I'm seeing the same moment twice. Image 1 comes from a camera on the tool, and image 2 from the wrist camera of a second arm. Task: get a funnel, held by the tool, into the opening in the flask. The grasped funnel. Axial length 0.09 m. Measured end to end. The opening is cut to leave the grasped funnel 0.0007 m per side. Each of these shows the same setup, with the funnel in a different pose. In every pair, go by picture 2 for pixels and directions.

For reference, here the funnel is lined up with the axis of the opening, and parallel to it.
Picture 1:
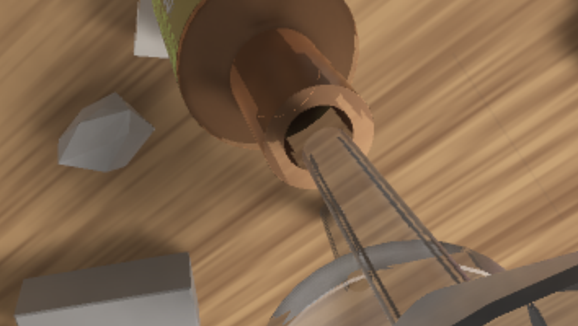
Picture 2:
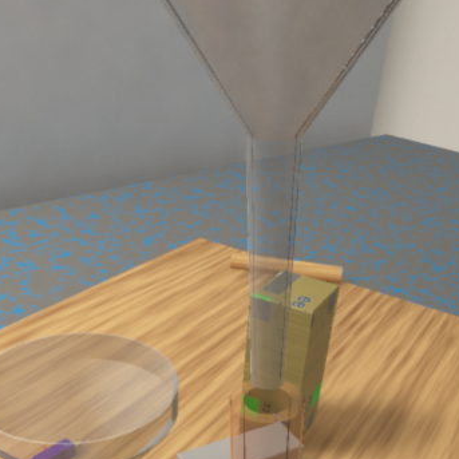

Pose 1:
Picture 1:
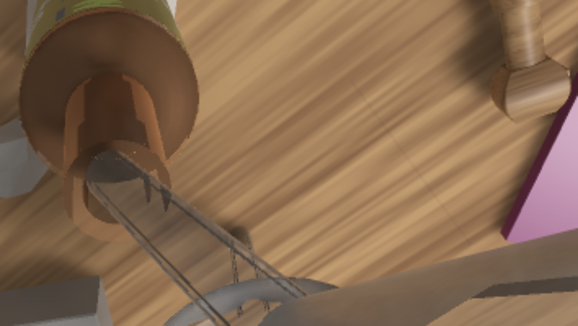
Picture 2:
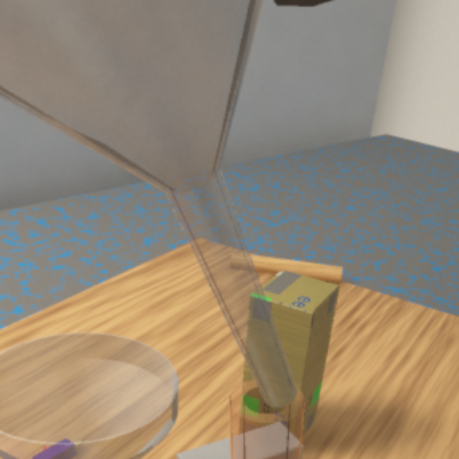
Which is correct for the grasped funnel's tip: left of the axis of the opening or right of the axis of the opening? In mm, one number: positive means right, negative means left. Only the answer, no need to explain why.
3
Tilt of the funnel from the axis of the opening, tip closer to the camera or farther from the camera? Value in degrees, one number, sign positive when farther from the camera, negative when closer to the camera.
9.0
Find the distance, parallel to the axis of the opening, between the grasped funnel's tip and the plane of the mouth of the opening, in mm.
4 mm

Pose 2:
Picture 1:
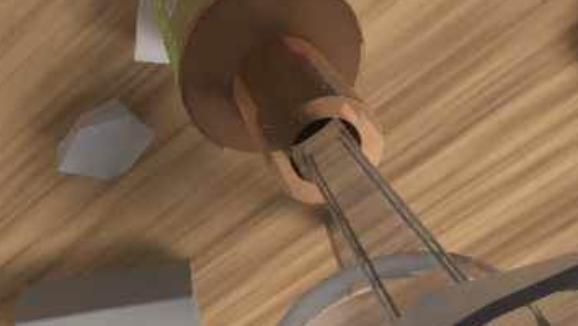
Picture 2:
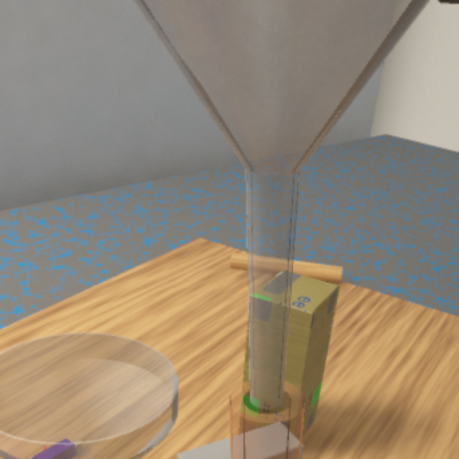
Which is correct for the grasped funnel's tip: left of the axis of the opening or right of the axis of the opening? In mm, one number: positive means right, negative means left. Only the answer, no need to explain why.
0
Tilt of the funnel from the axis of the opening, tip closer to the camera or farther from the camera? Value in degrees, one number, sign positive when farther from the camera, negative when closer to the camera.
0.0
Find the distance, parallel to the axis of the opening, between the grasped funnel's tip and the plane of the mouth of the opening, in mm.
0 mm

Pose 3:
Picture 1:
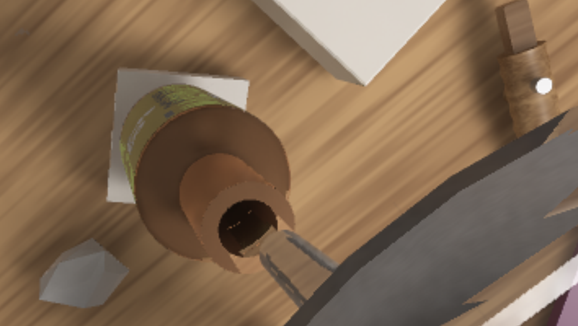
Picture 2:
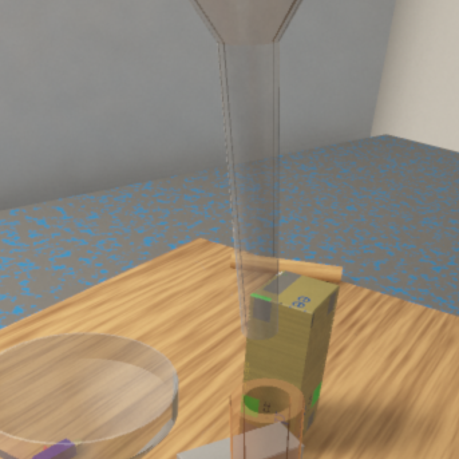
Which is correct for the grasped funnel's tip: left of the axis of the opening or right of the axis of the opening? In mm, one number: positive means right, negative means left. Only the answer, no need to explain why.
-2
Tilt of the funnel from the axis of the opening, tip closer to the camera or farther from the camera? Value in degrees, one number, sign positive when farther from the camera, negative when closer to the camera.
1.0
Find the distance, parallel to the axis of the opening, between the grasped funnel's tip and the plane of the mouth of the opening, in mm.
16 mm

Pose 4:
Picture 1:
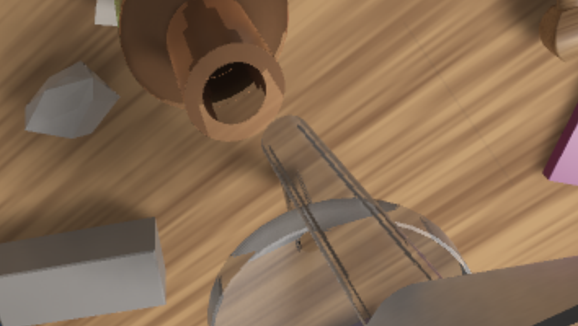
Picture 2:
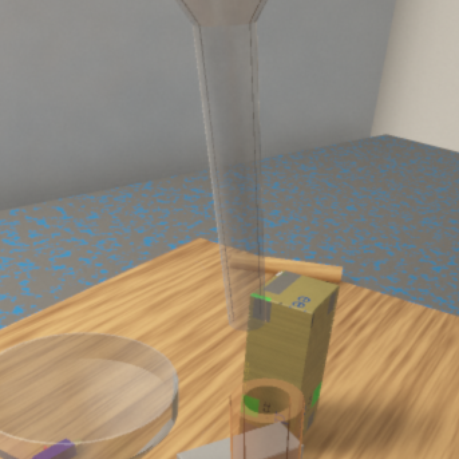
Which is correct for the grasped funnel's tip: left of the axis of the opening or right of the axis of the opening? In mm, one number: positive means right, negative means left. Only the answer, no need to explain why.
-4
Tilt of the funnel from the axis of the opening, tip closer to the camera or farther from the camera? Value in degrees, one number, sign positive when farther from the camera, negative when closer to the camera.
1.0
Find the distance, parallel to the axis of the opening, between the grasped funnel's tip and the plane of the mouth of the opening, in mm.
18 mm

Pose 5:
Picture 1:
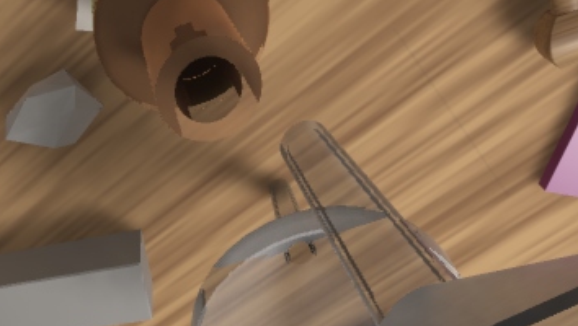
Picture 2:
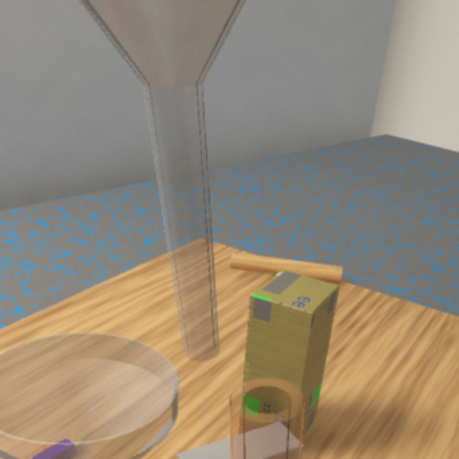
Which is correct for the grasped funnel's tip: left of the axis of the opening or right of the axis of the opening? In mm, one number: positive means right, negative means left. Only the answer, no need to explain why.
-12
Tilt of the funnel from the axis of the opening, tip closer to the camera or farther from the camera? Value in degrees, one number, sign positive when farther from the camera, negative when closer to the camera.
-0.3
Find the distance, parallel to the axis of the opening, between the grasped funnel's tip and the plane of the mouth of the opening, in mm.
11 mm
